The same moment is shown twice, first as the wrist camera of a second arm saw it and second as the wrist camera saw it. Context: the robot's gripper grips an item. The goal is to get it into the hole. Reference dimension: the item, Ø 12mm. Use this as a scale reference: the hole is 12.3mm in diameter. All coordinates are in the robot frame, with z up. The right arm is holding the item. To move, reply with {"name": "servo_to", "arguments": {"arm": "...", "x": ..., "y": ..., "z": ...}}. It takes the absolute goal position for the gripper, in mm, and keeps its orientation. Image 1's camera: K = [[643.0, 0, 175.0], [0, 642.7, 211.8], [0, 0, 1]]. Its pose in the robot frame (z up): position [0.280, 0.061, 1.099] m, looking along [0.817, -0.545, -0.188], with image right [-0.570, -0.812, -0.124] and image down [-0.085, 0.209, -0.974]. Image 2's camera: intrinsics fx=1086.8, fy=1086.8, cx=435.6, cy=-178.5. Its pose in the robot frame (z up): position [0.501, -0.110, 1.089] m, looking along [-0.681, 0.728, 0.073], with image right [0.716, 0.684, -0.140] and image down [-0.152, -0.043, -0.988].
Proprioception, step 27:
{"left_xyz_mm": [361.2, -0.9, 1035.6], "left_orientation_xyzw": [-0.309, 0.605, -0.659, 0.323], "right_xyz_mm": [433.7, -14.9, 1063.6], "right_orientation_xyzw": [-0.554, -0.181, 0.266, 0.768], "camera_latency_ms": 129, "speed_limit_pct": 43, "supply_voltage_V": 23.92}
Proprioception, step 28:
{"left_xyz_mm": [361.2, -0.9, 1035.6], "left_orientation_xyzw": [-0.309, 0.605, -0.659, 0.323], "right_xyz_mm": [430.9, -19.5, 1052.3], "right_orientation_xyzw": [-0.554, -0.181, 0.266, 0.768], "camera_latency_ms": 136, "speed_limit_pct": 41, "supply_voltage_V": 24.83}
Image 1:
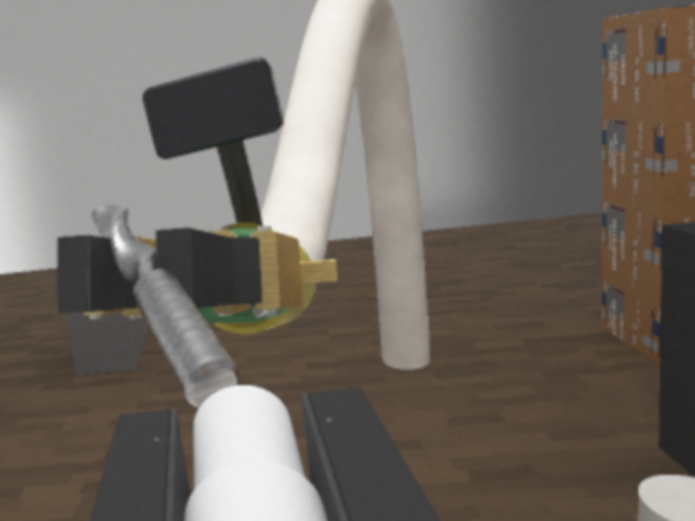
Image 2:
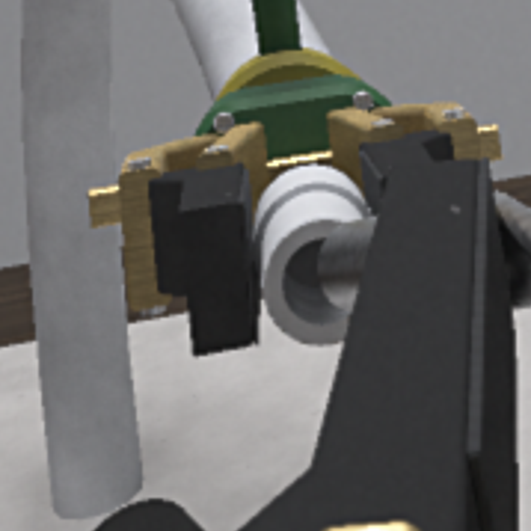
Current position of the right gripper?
[430.9, -19.5, 1052.3]
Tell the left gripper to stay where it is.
{"name": "servo_to", "arguments": {"arm": "left", "x": 361.2, "y": -0.9, "z": 1035.6}}
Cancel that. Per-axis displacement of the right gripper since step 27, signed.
[-2.8, -4.6, -11.3]
